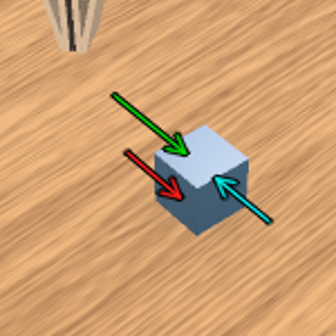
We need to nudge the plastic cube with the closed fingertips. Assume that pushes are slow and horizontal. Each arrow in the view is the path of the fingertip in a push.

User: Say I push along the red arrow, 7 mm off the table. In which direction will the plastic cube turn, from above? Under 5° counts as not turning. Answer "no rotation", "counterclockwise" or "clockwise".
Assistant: counterclockwise
